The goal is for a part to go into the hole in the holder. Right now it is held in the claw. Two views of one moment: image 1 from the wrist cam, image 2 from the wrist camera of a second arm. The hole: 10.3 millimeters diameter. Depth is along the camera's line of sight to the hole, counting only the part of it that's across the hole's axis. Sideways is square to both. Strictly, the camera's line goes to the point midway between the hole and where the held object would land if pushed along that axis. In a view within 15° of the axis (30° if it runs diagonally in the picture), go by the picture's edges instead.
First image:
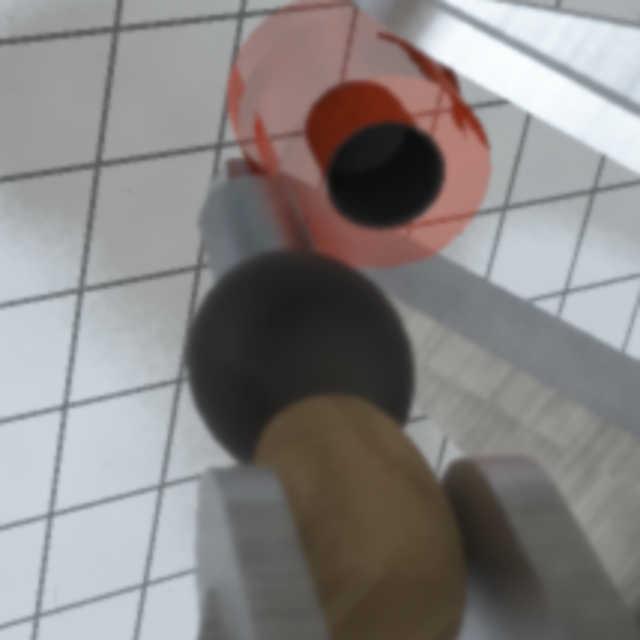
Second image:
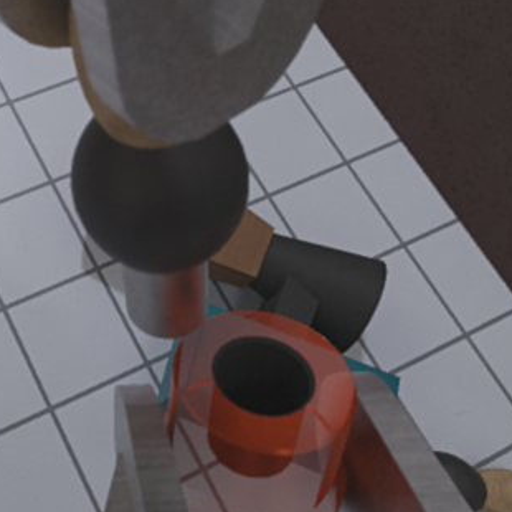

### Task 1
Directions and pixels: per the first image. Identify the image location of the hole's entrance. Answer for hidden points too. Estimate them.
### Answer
(385, 176)
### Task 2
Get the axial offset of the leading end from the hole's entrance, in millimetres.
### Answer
1.4 mm
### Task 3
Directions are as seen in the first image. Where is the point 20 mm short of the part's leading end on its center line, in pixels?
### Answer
(293, 350)
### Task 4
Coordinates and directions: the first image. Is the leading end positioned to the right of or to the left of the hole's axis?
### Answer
Left
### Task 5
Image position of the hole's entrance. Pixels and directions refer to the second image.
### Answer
(262, 374)
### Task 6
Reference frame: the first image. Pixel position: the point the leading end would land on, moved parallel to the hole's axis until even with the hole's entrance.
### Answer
(246, 209)
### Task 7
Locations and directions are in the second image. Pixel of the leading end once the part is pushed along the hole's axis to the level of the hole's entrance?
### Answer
(166, 314)
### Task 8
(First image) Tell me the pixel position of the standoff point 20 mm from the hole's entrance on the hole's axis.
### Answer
(444, 274)
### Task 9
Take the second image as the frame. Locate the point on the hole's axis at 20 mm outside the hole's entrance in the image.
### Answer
(288, 245)
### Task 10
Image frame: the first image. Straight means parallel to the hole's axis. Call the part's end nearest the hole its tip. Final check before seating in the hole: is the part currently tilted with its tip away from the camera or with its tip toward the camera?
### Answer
It is tilted with its tip 8.6° toward the camera.
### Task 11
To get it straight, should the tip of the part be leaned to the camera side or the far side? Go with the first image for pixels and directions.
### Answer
Lean it 8.6° to the far side.
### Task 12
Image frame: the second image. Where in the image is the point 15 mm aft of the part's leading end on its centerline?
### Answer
(161, 225)
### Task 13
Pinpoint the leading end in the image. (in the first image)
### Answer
(248, 216)
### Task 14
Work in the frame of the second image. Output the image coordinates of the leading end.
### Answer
(167, 306)
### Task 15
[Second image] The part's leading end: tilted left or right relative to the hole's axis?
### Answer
Right
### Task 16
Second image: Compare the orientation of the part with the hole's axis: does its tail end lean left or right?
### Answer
Left
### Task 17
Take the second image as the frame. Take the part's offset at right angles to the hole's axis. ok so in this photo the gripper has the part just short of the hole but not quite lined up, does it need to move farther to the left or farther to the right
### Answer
farther to the right
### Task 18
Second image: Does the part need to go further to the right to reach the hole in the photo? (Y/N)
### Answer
Y
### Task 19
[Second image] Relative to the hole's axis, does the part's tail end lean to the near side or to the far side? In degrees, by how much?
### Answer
Near side, 7.6 degrees
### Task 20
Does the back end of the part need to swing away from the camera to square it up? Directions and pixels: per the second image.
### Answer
Yes
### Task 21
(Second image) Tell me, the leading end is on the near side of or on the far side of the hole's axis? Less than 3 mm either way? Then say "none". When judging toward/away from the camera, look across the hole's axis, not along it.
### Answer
Far side
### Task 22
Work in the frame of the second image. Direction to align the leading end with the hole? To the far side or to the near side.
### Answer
Near side
